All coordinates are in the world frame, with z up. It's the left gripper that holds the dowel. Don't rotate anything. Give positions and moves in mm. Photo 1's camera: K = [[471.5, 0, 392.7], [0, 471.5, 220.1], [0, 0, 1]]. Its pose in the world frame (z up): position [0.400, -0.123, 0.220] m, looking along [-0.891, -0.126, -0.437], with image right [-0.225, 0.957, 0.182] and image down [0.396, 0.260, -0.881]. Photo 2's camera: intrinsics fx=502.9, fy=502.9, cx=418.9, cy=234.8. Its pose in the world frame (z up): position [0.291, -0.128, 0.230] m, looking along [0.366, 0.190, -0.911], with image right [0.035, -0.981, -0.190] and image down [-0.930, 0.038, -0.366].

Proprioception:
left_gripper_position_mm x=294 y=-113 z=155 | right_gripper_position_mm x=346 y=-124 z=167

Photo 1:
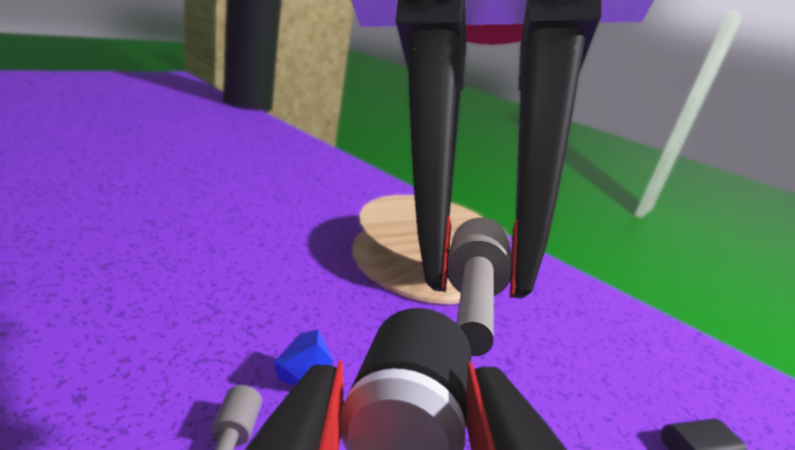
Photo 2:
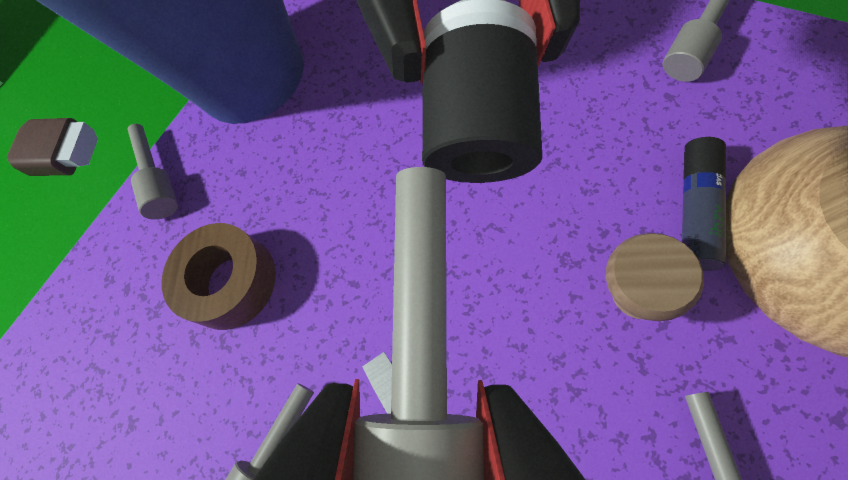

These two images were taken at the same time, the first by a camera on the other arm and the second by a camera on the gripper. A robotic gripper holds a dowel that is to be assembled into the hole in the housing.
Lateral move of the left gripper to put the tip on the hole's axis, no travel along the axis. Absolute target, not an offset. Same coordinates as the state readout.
x=295 y=-122 z=151

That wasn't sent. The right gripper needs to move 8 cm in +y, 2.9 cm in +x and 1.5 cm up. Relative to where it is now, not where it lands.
x=29 y=80 z=15
